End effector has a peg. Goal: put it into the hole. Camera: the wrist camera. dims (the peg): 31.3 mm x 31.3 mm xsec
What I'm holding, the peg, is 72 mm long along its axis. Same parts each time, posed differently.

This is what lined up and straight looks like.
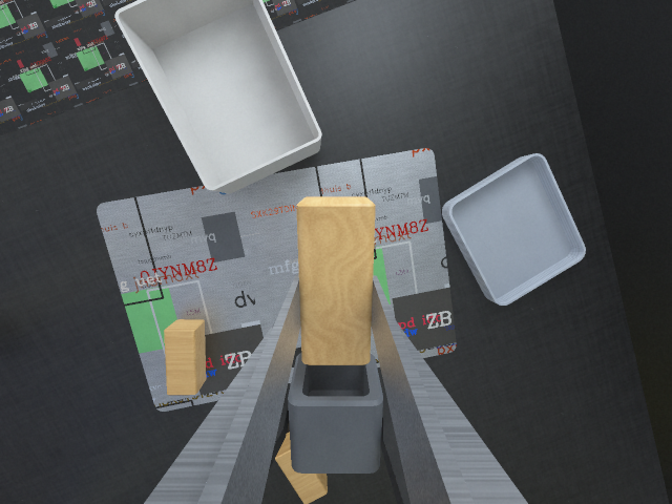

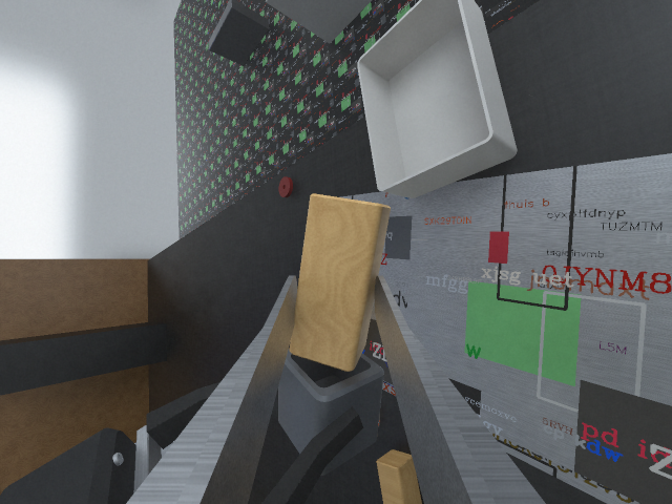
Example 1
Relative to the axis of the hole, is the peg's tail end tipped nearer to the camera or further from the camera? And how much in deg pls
4° further
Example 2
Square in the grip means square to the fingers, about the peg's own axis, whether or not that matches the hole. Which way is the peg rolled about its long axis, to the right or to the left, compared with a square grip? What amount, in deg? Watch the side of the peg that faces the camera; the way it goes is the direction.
17° left
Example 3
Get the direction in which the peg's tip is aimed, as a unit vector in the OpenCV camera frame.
[-0.15, 0.97, 0.17]

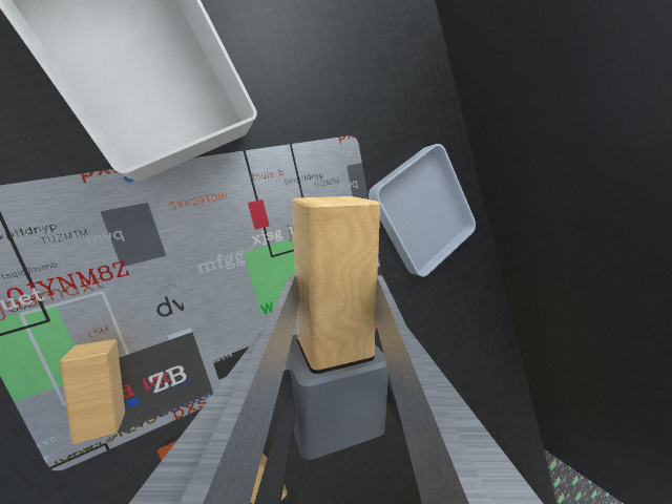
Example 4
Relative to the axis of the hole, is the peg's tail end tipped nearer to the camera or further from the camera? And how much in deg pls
0°
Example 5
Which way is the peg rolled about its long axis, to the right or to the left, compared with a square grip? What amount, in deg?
21° right
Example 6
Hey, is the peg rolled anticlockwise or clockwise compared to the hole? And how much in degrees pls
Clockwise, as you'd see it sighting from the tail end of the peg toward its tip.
0°
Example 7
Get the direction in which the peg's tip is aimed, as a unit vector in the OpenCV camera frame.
[0.00, 0.96, 0.26]

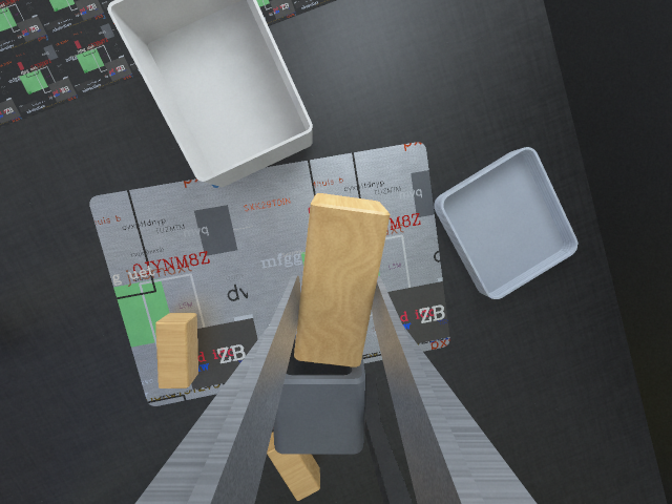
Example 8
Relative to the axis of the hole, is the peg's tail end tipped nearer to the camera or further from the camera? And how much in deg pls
4° nearer
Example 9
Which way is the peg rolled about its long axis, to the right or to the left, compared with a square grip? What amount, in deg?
0°
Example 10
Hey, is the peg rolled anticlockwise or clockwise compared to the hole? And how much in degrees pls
0°
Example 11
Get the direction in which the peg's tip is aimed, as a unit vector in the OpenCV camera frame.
[-0.14, 0.94, 0.31]

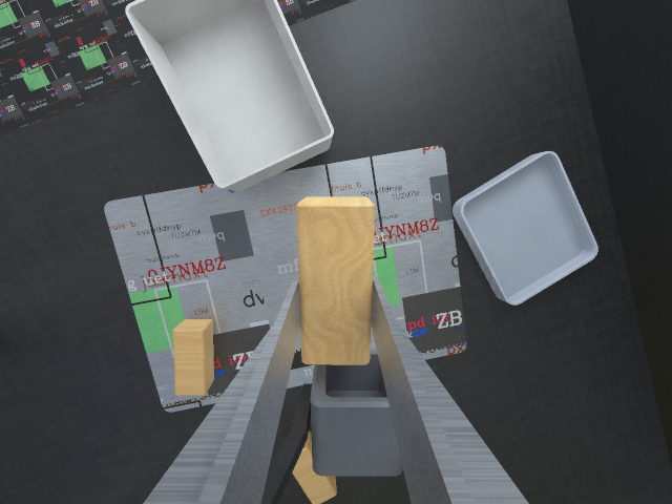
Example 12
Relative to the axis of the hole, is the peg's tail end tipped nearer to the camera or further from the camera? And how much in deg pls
0°
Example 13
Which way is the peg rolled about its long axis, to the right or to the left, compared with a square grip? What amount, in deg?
1° left
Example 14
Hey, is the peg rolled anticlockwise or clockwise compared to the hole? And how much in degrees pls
1° clockwise
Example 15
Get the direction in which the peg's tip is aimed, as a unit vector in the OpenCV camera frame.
[0.00, 0.96, 0.27]

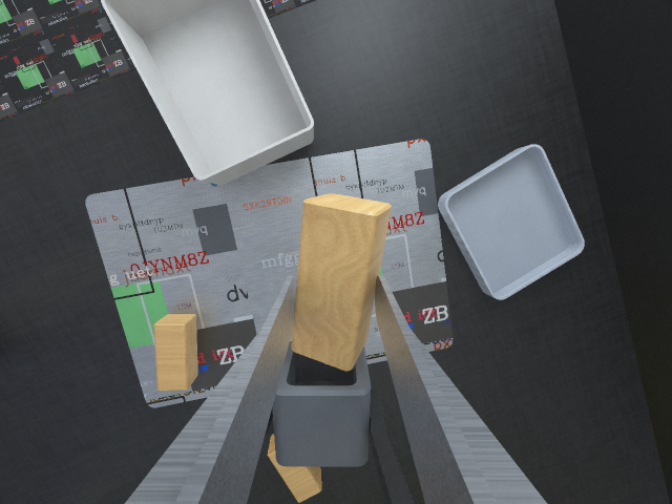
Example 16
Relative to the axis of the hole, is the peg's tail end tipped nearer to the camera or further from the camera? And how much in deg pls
4° nearer
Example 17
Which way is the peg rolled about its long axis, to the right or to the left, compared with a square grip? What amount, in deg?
21° left
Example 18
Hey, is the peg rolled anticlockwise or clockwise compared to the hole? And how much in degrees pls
21° clockwise
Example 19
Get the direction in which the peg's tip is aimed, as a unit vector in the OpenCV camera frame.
[-0.12, 0.94, 0.33]

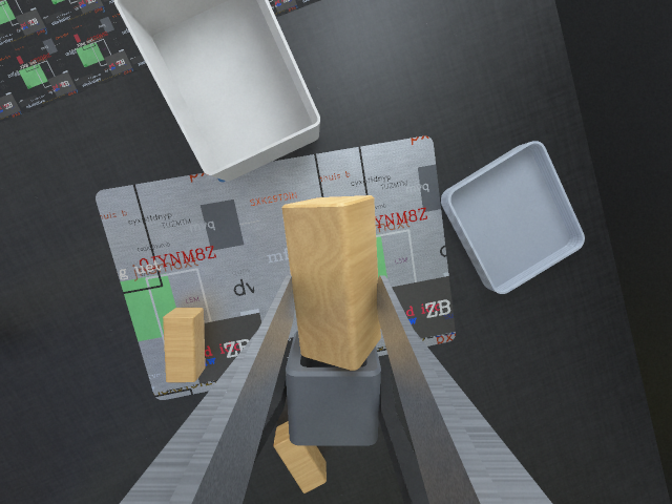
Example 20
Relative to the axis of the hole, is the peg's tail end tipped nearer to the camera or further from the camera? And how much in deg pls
1° further
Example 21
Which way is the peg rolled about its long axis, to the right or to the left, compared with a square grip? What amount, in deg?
30° left
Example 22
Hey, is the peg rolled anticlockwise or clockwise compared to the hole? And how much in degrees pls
30° clockwise
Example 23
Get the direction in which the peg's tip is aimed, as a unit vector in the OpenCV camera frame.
[0.08, 0.96, 0.26]
